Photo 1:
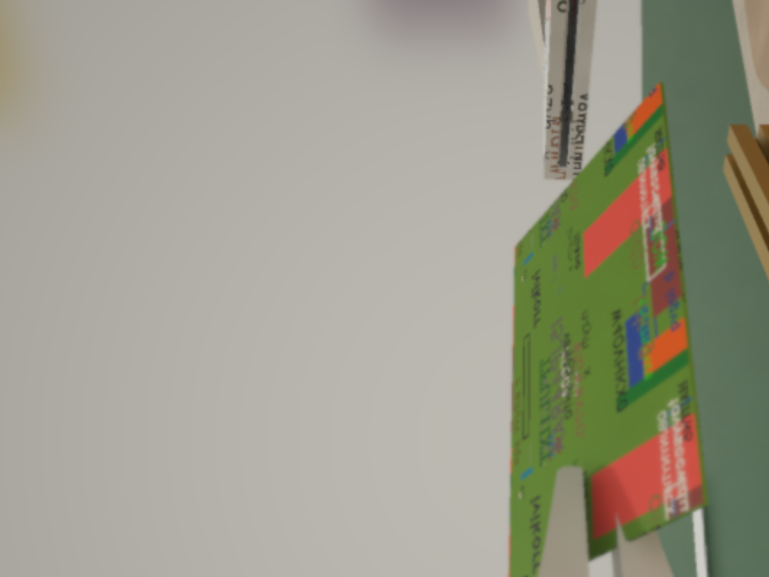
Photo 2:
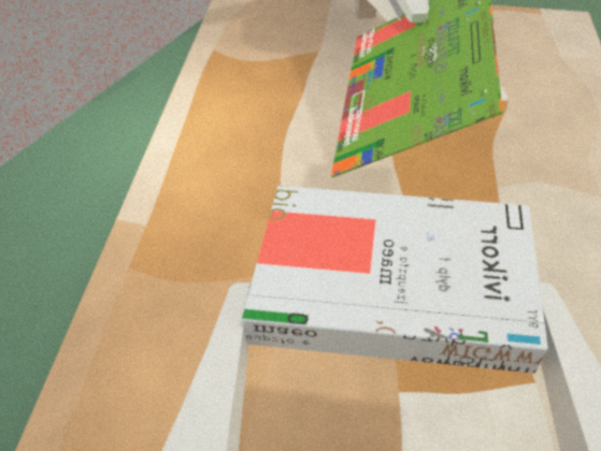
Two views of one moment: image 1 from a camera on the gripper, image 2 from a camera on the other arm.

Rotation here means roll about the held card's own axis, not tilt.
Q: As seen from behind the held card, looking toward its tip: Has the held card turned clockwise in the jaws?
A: Yes

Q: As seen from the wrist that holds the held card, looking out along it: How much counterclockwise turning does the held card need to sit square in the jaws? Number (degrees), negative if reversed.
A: 30

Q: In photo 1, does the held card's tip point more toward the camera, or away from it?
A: Away

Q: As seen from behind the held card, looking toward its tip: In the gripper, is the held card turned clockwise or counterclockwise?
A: Clockwise

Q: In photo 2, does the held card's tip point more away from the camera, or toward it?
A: Toward

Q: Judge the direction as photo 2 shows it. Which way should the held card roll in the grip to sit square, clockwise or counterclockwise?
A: Clockwise
